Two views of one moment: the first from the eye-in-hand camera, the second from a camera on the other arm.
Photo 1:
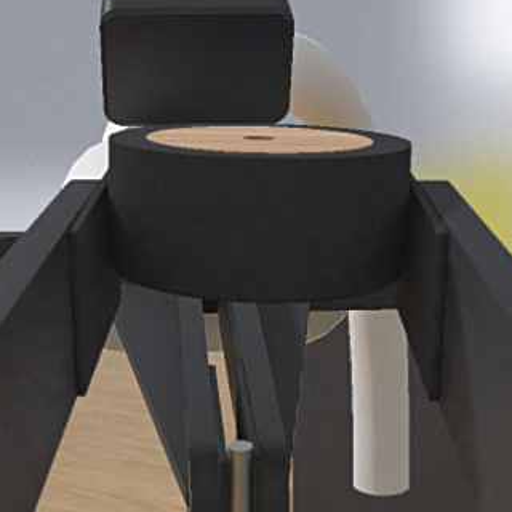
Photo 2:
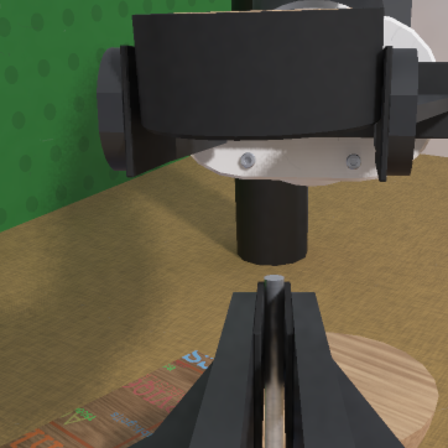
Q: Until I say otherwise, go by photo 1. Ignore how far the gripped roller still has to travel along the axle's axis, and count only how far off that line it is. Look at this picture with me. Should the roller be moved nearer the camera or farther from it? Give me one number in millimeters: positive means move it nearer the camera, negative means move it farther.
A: -1.1 mm

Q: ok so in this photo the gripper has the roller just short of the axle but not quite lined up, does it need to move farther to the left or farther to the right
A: farther to the left

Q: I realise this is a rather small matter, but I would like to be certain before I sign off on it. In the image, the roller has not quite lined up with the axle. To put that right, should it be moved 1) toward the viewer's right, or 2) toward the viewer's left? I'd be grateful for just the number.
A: 2

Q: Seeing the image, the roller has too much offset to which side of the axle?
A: The right
